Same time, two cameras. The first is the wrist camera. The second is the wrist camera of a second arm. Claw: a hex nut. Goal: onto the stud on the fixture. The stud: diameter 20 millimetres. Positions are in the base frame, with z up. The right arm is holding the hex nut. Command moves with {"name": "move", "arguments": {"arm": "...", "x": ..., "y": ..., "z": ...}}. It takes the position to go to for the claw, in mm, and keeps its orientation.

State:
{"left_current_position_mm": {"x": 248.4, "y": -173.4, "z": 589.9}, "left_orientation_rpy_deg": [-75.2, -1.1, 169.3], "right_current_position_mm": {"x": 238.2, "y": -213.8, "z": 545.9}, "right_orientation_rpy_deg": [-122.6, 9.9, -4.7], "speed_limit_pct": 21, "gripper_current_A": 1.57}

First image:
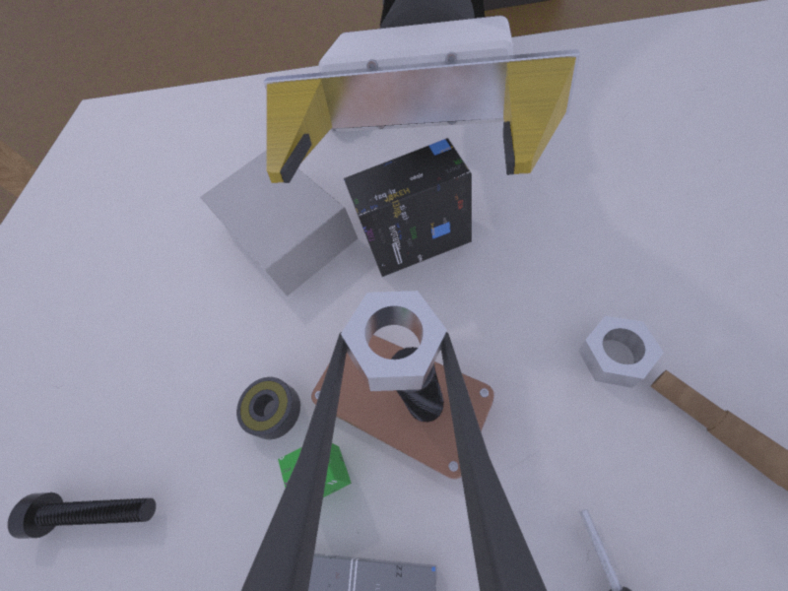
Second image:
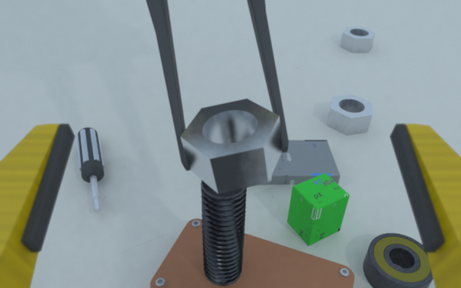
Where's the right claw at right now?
{"x": 238.2, "y": -213.8, "z": 545.9}
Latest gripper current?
1.57 A
